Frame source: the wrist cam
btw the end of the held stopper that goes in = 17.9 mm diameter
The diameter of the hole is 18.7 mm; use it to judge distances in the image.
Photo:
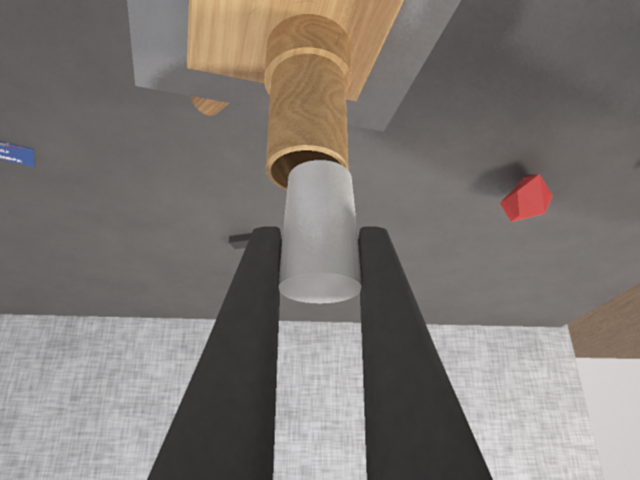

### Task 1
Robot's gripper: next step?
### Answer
Shift the held stopper 3.3 mm left. Then slide it straight in.

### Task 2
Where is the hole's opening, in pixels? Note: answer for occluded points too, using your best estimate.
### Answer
[307, 172]

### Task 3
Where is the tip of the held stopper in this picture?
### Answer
[320, 179]

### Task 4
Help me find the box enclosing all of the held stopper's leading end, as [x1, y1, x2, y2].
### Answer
[288, 160, 351, 196]

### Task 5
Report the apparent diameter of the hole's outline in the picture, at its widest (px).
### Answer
72 px

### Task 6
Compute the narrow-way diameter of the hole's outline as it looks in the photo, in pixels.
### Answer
42 px

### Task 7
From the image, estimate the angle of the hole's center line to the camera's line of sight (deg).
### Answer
55°

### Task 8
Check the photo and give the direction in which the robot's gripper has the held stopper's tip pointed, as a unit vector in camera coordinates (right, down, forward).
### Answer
[0.00, -0.89, 0.46]

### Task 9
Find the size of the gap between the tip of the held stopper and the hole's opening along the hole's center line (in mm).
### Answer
1.8 mm

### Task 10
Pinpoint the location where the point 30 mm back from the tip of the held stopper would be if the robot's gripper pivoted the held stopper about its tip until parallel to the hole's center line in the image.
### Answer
[320, 288]

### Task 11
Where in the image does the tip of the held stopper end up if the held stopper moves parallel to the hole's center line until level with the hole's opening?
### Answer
[320, 173]
